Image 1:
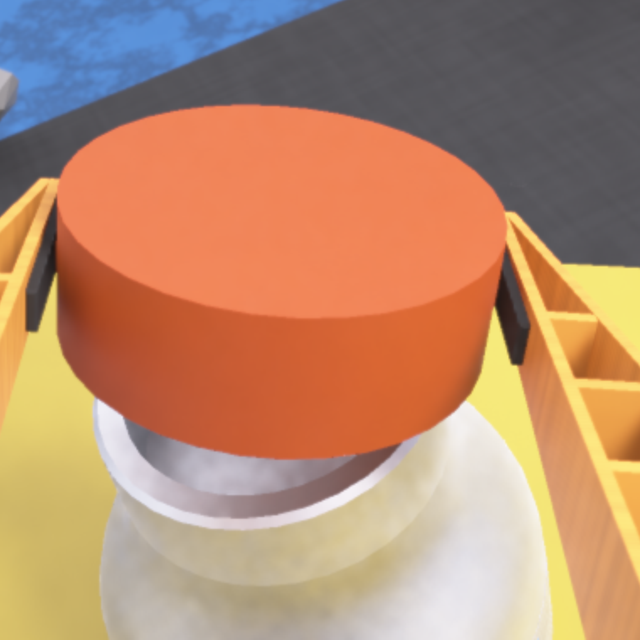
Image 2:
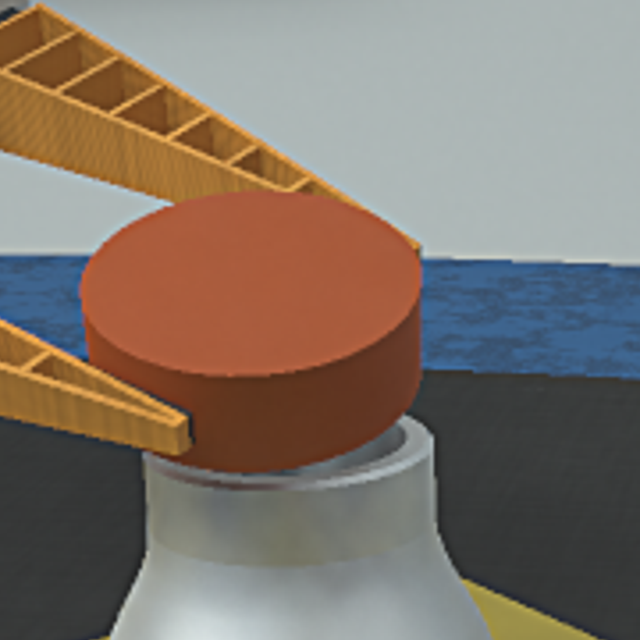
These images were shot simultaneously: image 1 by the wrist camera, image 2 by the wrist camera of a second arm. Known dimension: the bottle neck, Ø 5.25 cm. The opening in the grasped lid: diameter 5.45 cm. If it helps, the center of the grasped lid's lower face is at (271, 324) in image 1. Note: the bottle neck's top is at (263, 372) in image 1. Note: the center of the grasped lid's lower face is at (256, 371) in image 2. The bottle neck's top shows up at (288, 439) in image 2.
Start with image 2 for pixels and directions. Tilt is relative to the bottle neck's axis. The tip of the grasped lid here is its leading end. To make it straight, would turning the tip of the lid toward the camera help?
Yes

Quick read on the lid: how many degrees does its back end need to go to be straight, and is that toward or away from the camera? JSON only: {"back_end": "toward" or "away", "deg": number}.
{"back_end": "away", "deg": 21}

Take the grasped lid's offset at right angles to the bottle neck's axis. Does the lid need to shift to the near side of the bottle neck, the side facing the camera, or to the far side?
far

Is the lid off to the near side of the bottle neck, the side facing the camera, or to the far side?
near

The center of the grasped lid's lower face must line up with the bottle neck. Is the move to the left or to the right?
Right
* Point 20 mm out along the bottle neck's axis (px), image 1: (233, 277)
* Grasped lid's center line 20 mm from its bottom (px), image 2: (250, 276)
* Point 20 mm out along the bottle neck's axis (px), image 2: (282, 331)
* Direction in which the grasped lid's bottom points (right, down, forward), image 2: [0.06, 0.70, 0.71]
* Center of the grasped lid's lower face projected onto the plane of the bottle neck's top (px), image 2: (260, 442)
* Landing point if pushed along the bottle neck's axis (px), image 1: (289, 385)
